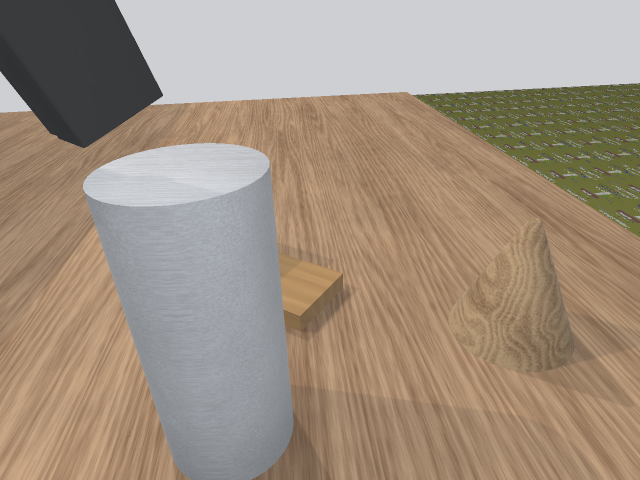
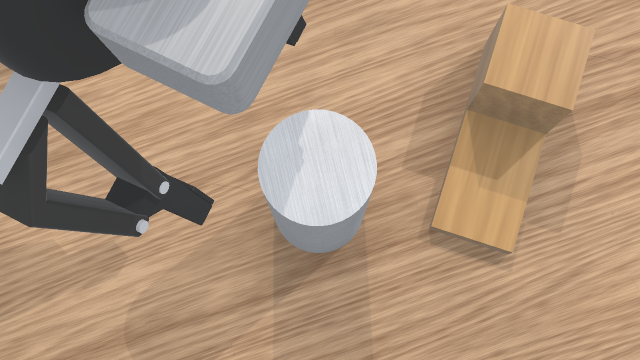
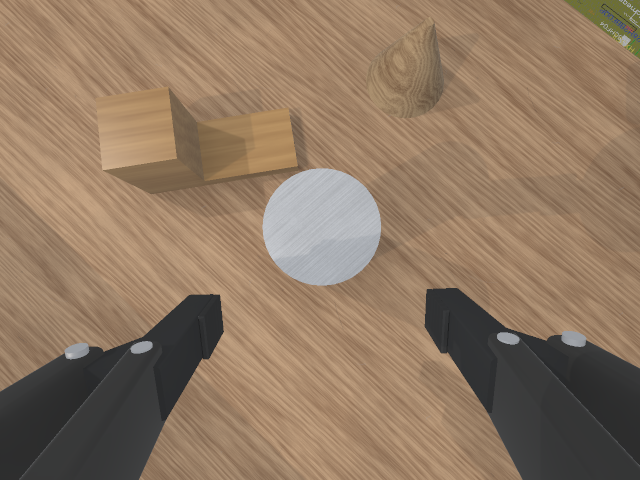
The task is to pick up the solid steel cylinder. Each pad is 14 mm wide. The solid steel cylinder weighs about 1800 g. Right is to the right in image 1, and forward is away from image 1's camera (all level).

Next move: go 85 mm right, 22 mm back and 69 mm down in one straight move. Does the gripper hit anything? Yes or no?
Yes
